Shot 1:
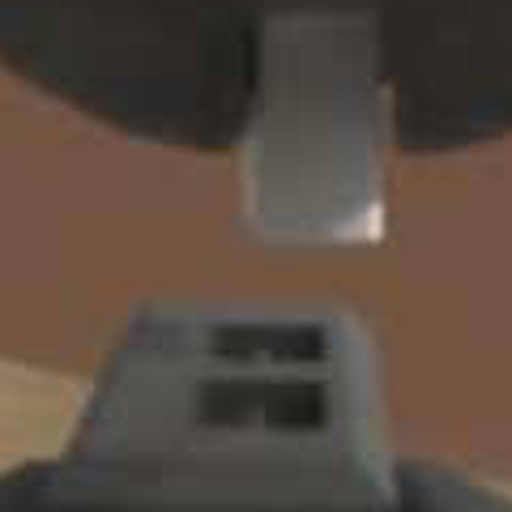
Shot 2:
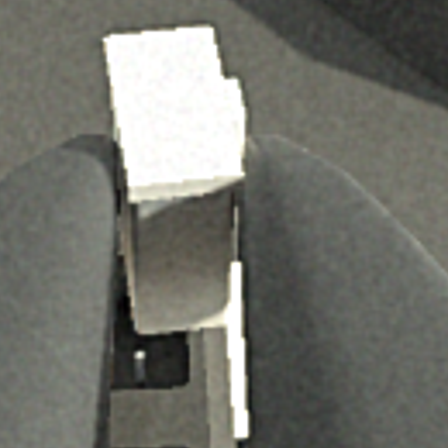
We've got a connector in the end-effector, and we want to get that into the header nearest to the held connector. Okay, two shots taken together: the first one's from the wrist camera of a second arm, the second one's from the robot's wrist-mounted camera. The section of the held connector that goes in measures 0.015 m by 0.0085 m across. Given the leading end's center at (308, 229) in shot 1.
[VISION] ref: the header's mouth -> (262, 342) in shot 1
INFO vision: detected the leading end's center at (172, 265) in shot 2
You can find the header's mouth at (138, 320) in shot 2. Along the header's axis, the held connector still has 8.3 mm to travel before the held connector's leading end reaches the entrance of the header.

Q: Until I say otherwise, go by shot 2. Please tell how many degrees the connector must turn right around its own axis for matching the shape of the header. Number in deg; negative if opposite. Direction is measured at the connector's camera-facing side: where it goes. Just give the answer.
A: -6

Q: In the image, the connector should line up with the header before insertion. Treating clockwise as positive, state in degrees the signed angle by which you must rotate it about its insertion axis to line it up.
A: +6°

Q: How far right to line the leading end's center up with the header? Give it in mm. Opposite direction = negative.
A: -3.2

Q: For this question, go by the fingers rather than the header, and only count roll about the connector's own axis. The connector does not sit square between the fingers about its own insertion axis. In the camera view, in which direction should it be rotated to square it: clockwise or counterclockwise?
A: Clockwise

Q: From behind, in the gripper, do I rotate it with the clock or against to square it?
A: with

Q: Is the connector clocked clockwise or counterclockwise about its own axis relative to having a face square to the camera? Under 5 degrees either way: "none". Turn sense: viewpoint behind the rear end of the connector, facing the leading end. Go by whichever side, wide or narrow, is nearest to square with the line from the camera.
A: counterclockwise

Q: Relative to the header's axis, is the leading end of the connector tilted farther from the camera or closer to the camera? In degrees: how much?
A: 0 degrees
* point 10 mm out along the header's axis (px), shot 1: (264, 204)
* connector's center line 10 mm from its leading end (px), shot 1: (310, 88)
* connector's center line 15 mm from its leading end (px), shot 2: (171, 157)
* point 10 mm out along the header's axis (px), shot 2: (136, 255)
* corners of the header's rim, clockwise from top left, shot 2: (89, 256), (183, 253), (191, 387), (90, 391)
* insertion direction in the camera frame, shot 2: [0.00, 0.63, 0.77]
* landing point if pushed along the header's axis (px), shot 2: (172, 318)
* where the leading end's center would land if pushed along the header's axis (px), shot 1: (306, 342)

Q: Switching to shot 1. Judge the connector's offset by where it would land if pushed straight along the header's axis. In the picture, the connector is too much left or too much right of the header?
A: Too much right

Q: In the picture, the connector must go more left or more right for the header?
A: More left
